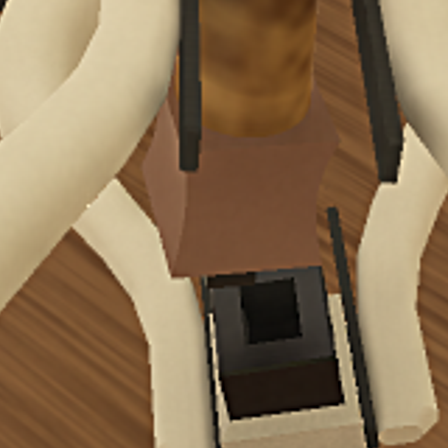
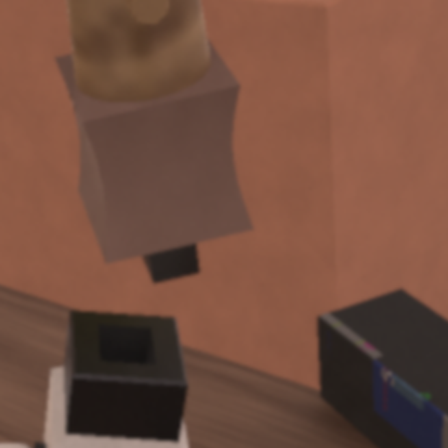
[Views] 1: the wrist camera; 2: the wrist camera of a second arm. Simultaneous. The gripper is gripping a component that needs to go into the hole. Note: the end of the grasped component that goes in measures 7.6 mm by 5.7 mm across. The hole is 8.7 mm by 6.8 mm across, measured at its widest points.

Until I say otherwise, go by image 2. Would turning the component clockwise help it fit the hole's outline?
Yes.

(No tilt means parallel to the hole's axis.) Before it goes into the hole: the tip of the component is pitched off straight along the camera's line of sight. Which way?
Away from the lens

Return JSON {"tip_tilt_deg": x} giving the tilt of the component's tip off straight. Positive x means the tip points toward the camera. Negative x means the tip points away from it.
{"tip_tilt_deg": -6}

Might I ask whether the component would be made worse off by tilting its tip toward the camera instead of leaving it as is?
No

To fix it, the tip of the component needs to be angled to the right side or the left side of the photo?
It needs to be angled to the left side.

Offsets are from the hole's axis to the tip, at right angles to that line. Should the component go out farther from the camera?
No

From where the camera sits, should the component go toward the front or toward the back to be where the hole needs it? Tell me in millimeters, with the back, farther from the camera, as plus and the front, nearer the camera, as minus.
-1.8 mm

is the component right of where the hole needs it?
yes
